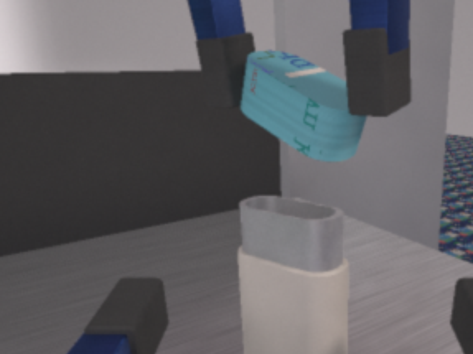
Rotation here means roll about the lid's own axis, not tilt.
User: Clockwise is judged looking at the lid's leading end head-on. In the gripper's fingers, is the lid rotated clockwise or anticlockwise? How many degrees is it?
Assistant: 7.5 degrees anticlockwise
